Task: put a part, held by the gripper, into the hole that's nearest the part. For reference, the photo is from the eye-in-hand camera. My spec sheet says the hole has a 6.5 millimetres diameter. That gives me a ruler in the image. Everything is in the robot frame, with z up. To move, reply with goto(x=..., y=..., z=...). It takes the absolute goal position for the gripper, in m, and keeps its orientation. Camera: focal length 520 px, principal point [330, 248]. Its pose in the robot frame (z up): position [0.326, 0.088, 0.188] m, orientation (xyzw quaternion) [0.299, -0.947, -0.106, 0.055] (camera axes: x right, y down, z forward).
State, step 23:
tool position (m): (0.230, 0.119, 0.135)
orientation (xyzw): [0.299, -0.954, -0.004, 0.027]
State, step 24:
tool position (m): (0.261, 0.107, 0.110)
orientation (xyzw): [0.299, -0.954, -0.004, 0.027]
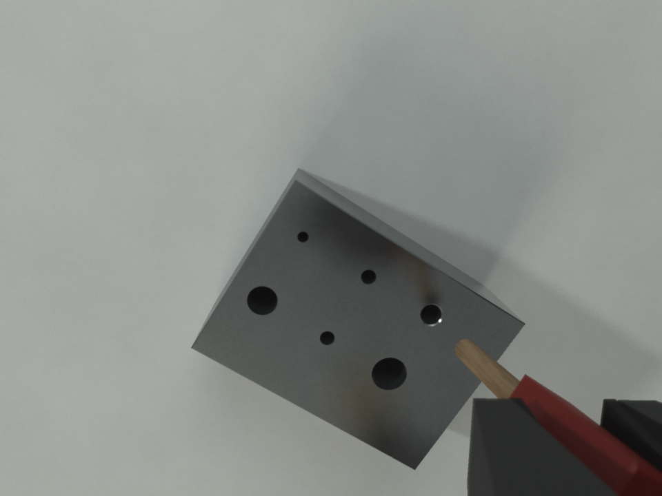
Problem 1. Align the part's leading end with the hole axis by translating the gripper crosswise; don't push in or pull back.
goto(x=0.266, y=0.108, z=0.110)

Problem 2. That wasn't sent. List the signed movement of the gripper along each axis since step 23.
(0.031, -0.012, -0.025)

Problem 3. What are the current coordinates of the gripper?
(0.261, 0.107, 0.110)
